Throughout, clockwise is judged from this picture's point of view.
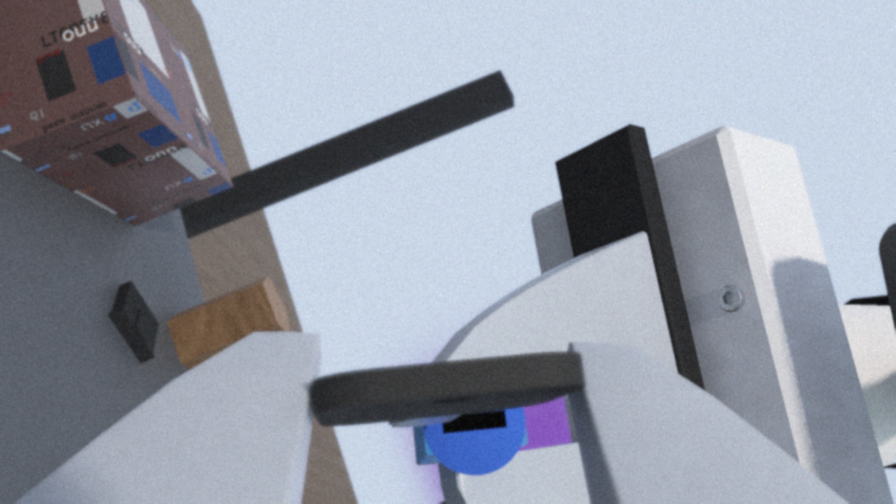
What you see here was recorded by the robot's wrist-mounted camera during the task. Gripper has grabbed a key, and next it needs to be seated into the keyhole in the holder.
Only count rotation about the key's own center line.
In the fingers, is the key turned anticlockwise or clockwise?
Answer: anticlockwise
